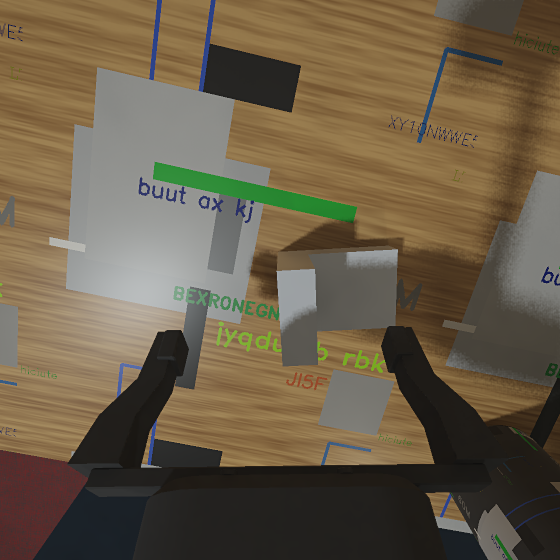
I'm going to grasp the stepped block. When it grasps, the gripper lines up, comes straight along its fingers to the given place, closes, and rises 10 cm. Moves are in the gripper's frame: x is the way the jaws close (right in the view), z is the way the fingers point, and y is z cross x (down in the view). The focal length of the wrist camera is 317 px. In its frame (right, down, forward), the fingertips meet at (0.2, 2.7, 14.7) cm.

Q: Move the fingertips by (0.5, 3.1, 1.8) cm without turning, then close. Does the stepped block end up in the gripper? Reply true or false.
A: true

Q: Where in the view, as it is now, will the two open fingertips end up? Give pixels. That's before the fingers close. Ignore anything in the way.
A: (214, 345) and (373, 342)
